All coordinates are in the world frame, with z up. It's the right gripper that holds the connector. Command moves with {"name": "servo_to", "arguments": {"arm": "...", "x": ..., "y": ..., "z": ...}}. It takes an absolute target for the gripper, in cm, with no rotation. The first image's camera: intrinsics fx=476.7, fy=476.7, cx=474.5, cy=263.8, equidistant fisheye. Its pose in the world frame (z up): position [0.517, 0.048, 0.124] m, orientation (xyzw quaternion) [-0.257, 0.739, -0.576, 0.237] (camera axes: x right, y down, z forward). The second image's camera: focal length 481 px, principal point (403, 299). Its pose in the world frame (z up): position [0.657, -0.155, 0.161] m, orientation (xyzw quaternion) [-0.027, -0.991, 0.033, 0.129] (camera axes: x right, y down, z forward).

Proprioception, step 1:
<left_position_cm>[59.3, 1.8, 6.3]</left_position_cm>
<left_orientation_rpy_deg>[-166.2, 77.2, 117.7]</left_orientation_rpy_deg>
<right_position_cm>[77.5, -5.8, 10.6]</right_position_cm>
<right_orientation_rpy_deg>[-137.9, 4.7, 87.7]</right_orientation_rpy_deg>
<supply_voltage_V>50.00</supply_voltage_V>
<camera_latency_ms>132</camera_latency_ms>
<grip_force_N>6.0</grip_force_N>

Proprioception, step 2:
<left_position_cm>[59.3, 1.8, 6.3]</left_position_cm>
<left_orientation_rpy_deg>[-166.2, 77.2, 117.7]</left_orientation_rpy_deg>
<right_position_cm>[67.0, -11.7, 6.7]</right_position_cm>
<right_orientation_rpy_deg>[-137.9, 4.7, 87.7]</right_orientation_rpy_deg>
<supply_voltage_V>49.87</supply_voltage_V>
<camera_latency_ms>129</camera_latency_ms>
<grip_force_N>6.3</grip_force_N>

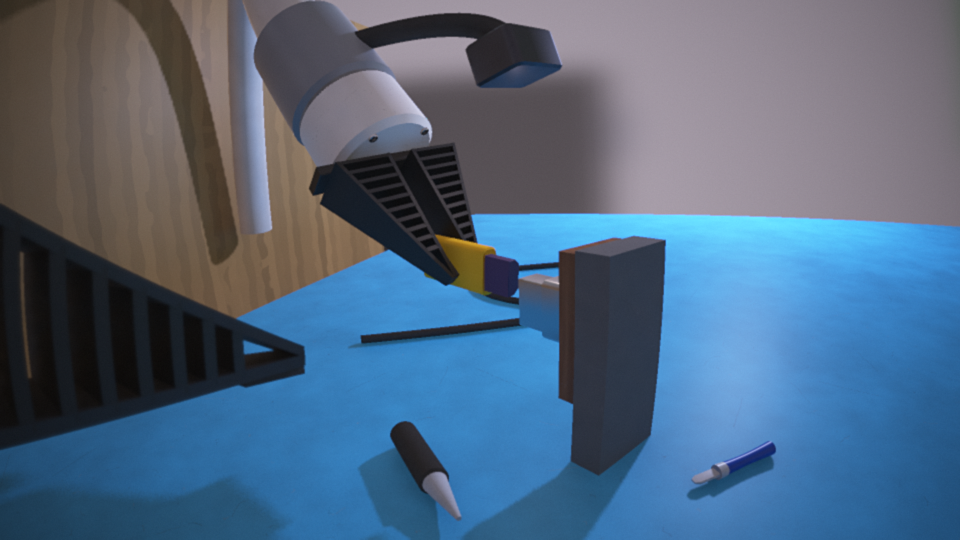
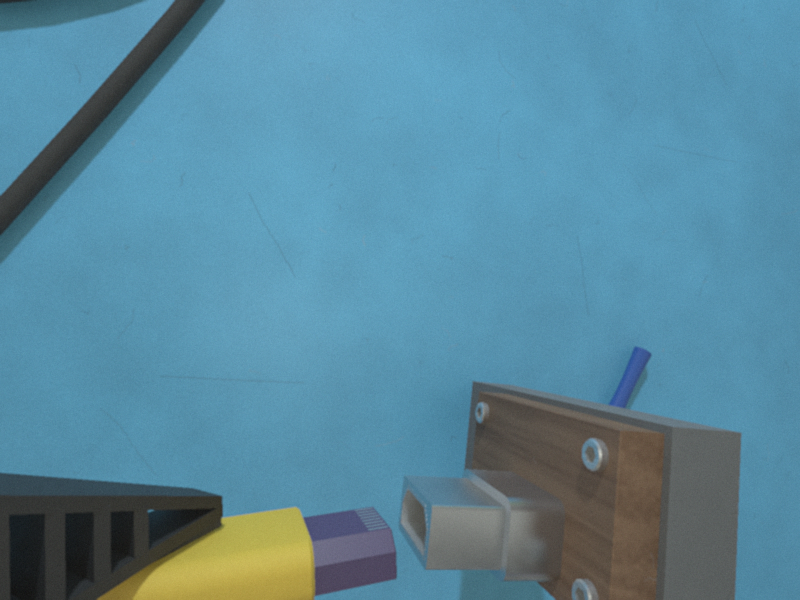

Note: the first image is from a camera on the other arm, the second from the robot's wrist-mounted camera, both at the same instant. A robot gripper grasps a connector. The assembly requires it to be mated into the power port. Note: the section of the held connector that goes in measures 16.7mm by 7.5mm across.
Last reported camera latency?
129 ms
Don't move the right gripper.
{"name": "servo_to", "arguments": {"arm": "right", "x": 67.0, "y": -11.7, "z": 6.7}}
